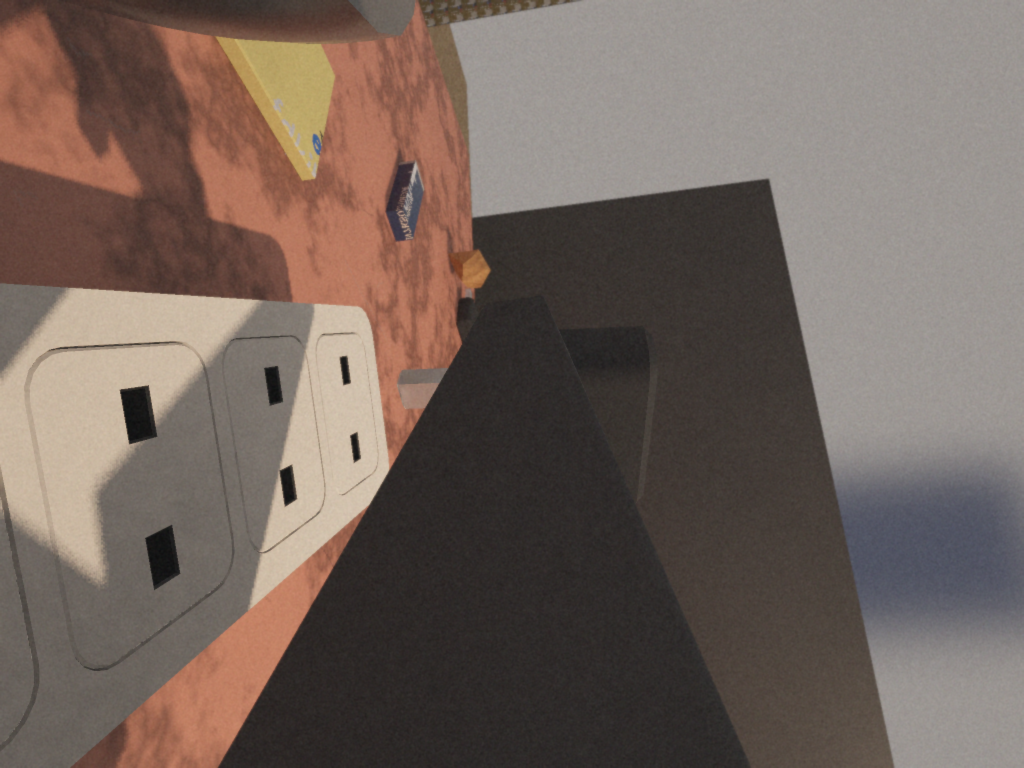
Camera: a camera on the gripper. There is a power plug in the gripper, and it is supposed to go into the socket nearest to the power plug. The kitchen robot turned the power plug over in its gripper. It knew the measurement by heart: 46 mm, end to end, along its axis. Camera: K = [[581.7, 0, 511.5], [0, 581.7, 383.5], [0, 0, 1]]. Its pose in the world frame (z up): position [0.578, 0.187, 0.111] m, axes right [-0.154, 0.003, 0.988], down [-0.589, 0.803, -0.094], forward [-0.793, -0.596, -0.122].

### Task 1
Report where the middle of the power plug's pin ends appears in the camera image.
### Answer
[412, 429]
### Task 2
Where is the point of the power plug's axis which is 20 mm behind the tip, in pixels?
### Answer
[512, 426]
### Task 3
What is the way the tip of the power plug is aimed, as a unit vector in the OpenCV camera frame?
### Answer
[-1.00, 0.04, 0.08]
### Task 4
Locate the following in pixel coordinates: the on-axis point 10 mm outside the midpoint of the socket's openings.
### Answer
[325, 431]
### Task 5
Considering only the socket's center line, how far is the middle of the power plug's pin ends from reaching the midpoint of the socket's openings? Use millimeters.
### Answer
31.0 mm
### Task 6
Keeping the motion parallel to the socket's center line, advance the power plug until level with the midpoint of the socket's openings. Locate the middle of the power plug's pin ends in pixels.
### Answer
[267, 441]
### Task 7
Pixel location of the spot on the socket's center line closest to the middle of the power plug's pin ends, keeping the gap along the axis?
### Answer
[420, 423]
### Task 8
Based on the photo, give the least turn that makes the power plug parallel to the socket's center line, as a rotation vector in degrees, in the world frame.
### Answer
[1, 4, 0]
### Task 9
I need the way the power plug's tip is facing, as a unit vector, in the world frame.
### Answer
[0.07, -0.02, -1.00]
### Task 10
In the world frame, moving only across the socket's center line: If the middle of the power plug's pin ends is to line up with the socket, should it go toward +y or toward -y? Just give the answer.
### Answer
-y
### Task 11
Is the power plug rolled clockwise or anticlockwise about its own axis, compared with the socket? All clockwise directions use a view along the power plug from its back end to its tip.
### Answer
Anticlockwise
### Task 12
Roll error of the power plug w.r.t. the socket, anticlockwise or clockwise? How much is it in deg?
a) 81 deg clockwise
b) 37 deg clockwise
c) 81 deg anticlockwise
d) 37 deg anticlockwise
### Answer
d
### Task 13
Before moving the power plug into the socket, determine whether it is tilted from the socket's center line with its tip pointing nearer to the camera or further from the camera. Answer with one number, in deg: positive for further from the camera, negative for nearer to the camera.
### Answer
-3
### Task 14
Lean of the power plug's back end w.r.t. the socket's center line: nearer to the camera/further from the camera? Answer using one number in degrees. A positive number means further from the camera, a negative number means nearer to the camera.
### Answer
3
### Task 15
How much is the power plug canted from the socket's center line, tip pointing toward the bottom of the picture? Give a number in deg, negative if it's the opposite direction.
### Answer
-3
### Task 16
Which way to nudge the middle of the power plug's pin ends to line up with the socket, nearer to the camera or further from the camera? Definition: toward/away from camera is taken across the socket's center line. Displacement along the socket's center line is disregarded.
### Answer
Further
